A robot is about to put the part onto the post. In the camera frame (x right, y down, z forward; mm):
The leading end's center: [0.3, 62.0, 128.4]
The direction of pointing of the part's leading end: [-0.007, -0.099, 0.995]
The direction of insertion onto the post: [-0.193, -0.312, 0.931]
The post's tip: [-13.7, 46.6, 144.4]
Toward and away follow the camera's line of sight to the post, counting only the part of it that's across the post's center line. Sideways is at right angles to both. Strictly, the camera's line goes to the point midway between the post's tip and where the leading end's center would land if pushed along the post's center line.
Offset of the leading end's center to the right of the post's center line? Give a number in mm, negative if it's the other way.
8.3
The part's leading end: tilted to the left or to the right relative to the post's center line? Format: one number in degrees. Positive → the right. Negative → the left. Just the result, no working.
8
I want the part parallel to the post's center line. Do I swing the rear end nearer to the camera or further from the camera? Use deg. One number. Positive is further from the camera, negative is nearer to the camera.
14
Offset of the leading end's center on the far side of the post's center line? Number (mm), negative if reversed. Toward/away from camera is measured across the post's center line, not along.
11.0
